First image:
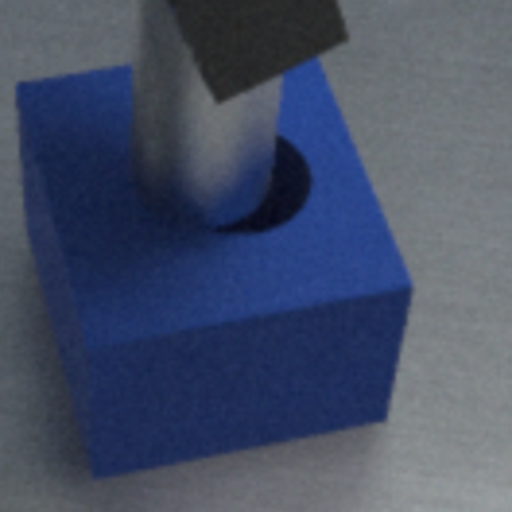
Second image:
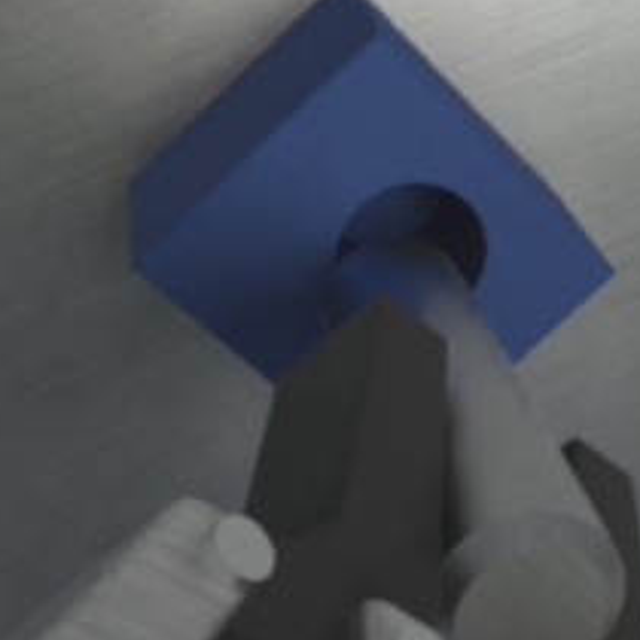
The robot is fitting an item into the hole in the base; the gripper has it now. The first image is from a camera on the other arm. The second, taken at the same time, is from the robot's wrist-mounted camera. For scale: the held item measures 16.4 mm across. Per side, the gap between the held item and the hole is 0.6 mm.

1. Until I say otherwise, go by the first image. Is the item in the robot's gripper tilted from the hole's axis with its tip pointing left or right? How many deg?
Left, 1°
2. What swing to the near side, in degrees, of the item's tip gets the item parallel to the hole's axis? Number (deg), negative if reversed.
-1
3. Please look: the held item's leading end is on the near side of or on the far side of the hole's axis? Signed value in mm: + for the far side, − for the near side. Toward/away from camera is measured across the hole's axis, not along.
-2.7
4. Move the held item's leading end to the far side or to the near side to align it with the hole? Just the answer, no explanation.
Far side
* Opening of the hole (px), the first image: [237, 178]
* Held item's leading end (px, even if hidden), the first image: [199, 184]
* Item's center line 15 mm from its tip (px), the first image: [205, 92]
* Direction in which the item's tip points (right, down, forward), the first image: [-0.03, 0.60, 0.80]
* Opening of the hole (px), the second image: [412, 254]
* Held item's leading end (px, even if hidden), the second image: [390, 296]
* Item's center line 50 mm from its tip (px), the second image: [497, 537]
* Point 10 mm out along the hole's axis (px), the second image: [429, 291]
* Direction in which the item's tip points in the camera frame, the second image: [-0.24, -0.38, 0.89]
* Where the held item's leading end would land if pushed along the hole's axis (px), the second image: [388, 291]
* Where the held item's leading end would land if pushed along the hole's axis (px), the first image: [199, 193]
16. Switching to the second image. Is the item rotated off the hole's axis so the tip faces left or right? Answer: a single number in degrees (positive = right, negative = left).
-1
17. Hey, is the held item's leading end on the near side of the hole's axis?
No
